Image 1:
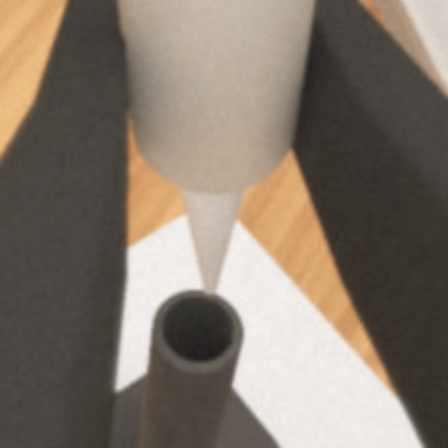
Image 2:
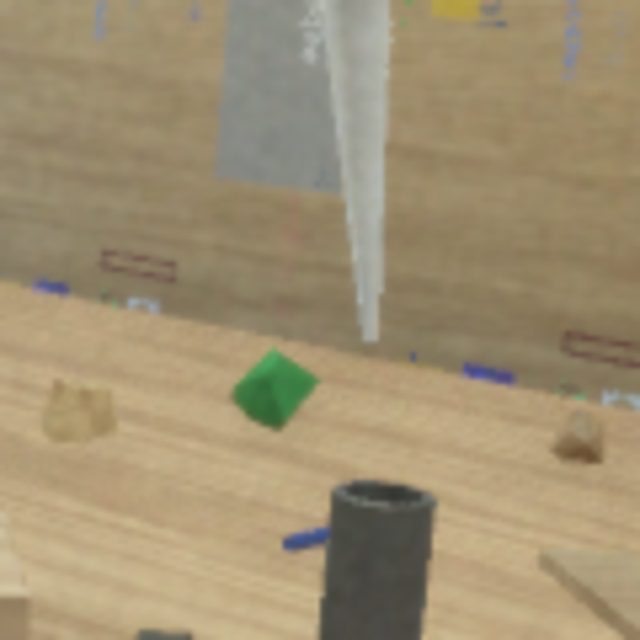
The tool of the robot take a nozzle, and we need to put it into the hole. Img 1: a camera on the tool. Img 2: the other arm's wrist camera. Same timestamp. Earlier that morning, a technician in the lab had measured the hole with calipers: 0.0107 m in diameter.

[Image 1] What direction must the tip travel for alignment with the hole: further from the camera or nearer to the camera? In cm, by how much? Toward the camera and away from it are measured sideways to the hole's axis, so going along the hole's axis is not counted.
0.36 cm further
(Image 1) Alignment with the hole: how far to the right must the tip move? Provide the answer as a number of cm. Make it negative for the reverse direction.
-0.07
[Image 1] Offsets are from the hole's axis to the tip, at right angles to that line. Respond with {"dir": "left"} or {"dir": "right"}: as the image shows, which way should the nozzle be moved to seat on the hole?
{"dir": "left"}
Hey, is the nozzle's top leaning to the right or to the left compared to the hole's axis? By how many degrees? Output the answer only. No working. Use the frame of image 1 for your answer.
3° left
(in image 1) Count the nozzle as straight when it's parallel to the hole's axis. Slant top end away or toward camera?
away
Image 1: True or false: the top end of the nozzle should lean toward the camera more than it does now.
False
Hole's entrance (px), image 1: (198, 329)
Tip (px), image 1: (210, 287)
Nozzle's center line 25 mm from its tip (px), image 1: (211, 213)
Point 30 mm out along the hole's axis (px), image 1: (216, 223)
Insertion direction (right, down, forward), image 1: [-0.02, 0.60, 0.80]
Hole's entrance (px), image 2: (384, 492)
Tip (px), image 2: (370, 341)
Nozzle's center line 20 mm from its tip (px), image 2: (363, 185)
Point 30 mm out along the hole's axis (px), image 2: (407, 263)
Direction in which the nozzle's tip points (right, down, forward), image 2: [0.05, 1.00, 0.06]
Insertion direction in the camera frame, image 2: [-0.10, 0.98, 0.16]
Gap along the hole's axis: 1.95 cm
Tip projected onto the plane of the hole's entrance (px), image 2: (356, 489)
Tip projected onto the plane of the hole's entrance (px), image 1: (198, 351)
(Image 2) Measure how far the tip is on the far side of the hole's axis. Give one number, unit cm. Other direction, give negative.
0.02
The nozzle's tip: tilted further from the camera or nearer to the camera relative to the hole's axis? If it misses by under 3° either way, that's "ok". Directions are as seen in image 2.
Nearer
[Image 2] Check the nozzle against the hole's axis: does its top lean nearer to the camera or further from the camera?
Further
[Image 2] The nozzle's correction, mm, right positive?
3.6 mm
